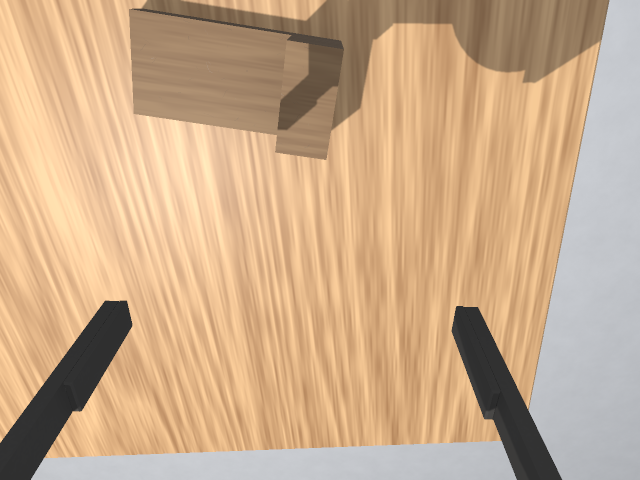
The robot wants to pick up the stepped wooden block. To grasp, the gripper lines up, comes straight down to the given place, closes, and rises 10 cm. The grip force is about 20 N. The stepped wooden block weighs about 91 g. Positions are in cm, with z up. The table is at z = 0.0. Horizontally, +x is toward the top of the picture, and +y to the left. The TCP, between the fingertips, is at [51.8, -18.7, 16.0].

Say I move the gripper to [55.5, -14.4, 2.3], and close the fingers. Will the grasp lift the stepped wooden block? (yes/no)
no

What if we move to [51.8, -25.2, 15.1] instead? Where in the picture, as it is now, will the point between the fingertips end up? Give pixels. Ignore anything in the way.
[485, 302]

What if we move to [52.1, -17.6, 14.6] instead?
[262, 283]
